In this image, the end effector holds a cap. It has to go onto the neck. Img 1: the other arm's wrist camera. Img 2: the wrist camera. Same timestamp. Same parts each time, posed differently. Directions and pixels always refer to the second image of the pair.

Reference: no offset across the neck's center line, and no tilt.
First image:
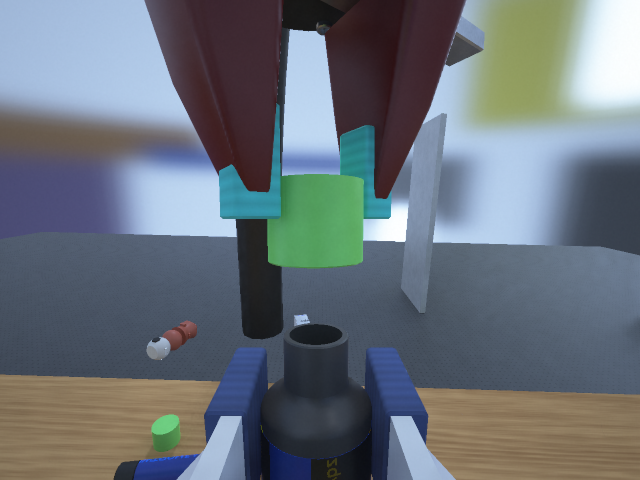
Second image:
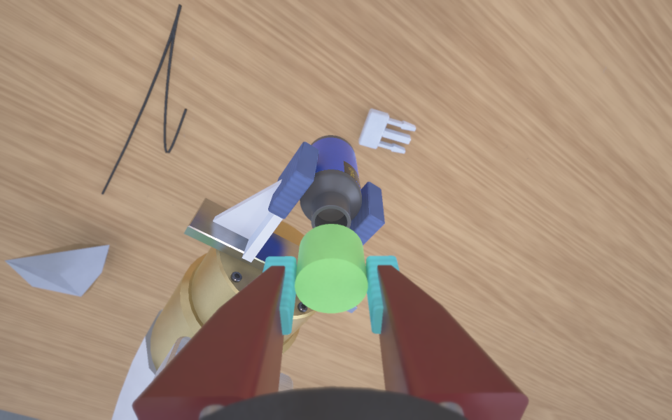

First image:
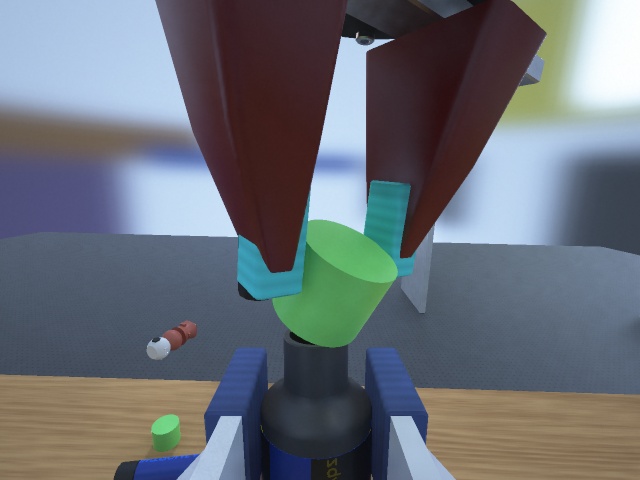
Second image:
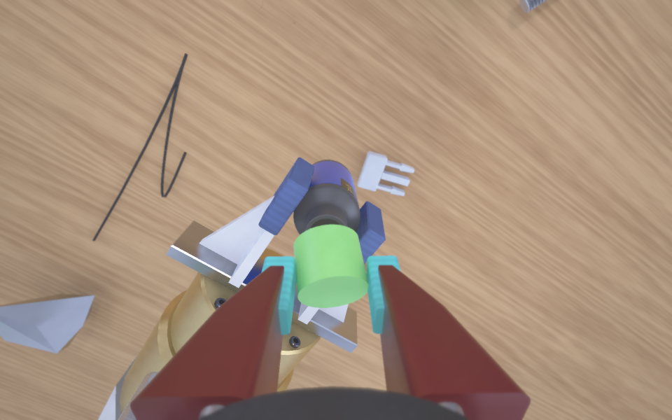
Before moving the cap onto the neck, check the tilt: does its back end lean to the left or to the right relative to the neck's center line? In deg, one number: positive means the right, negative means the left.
8
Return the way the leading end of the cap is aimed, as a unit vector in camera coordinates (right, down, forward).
[-0.14, -0.78, 0.60]
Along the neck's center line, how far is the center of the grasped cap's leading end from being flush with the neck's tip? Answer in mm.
5.9 mm

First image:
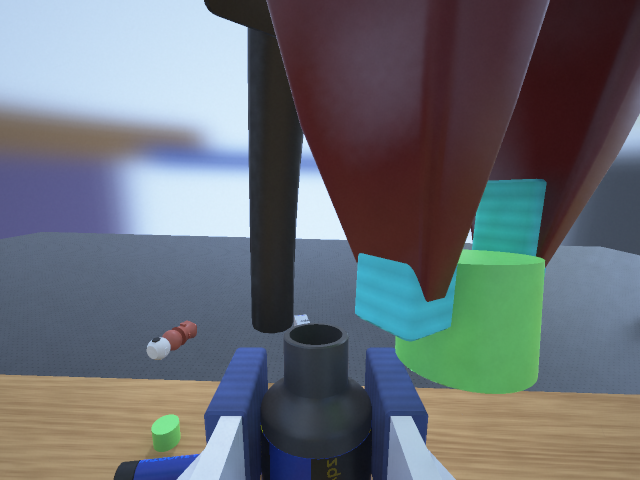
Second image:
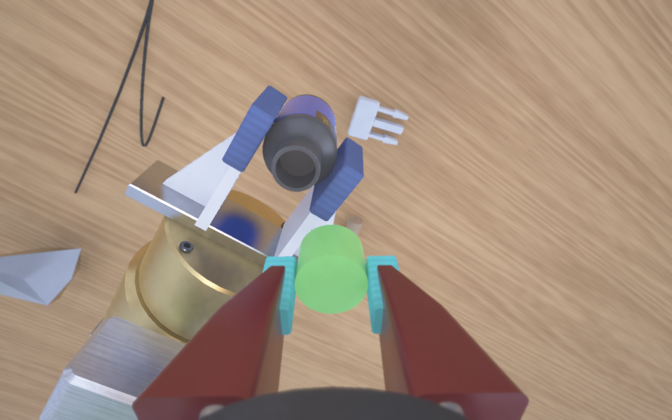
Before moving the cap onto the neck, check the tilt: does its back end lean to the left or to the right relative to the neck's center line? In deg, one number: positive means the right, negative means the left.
0
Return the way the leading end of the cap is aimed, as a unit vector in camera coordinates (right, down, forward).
[-0.01, -0.45, 0.89]
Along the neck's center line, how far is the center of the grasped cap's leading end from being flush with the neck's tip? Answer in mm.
2.6 mm
